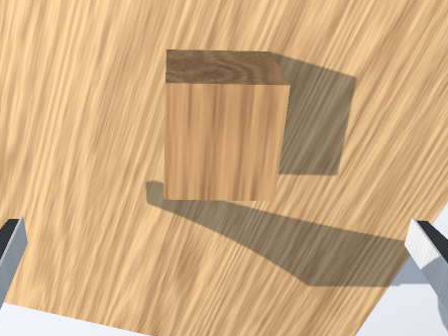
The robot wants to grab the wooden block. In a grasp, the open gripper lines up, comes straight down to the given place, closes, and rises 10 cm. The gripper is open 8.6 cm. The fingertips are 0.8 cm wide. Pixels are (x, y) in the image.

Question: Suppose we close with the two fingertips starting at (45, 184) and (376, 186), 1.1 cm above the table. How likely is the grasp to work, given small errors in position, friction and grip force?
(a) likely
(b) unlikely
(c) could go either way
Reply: c
